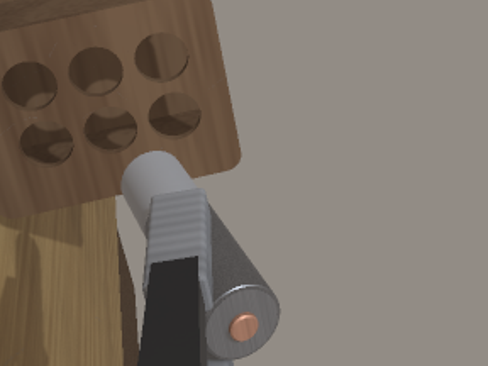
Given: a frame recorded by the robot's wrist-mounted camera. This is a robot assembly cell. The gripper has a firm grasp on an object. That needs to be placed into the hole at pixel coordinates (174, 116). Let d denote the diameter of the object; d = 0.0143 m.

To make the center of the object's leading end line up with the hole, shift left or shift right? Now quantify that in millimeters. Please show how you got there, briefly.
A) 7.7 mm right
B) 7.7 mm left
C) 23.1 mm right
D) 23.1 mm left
Tip at [151, 179], hole at [174, 116]
Gap along the axis ≈ 42.5 mm
Pushed straight in, it lands at [143, 95]
Its miss has a component of 27.8 px left
Scale that way ≈ 3.63 px/mm
Offset = 27.8 / 3.63 = 7.7 mm
Answer: A
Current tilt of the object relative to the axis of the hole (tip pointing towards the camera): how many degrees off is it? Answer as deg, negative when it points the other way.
-1
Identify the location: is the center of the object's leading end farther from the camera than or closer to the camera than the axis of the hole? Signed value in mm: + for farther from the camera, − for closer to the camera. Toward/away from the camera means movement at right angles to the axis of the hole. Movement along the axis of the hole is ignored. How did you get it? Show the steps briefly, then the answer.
Tip at [151, 179], hole at [174, 116]
Gap along the axis ≈ 42.5 mm
Pushed straight in, it lands at [143, 95]
Its miss has a component of 25.0 px closer to the camera
Scale that way ≈ 3.26 px/mm
Offset = 25.0 / 3.26 = 7.7 mm
Answer: -7.7
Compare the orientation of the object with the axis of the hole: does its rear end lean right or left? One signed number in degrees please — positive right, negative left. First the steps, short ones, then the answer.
Tip at [151, 179]
50 mm back along its center line: [242, 324]
If it were straight, that would be at [167, 347]
The difference has a component of 77.0 px right
At about 6.15 px/mm, that's 77.0 / 6.15 = 12.5 mm
Its rear end leans asin(12.5 / 50) = 14° that way, so its tip points left
Answer: 14
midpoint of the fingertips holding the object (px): [191, 252]
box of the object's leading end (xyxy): [120, 150, 181, 208]
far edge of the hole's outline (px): [177, 139]
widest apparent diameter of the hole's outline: 53 px
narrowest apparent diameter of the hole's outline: 47 px
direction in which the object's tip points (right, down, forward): [-0.35, -0.26, 0.90]
